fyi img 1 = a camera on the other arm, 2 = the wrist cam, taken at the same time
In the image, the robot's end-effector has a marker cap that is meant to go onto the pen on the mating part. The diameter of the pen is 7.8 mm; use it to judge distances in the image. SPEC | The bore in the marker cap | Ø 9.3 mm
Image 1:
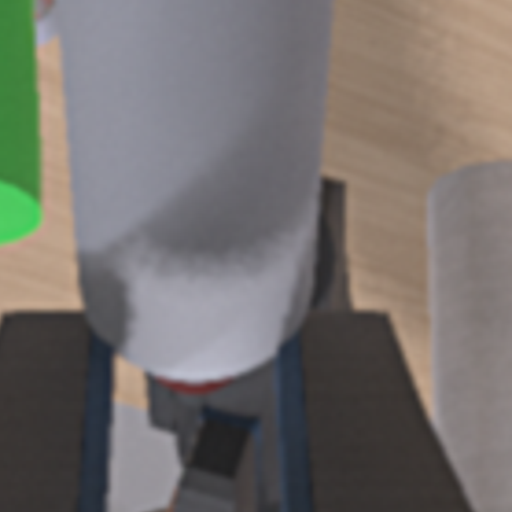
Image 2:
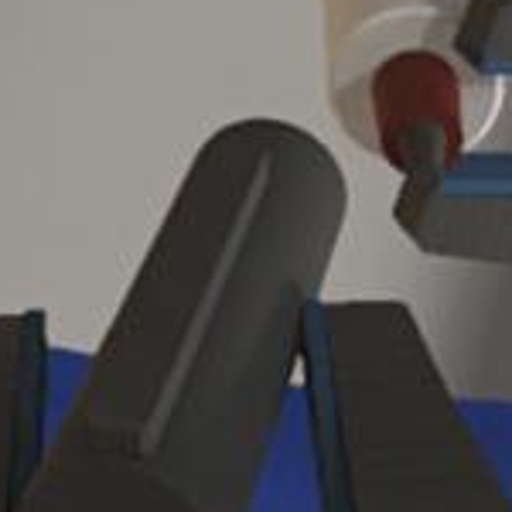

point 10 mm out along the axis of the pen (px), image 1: [195, 453]
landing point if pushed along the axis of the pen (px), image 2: [268, 180]
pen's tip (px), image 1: [195, 391]
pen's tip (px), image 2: [426, 177]
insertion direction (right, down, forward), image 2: [0.05, -0.33, 0.94]
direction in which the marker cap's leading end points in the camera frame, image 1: [-0.01, -0.49, -0.87]
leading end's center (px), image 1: [250, 255]
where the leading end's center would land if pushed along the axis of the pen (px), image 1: [250, 243]
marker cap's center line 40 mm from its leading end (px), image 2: [155, 463]
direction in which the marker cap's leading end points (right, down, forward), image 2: [0.22, -0.28, 0.93]
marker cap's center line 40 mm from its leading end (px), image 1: [245, 407]
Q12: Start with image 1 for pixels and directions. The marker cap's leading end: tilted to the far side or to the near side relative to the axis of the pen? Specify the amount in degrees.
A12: near side, 10 deg
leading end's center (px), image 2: [268, 190]
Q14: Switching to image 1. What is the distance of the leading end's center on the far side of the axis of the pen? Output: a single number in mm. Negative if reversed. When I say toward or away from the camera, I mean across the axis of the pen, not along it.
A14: 12.3
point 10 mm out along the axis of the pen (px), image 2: [434, 239]
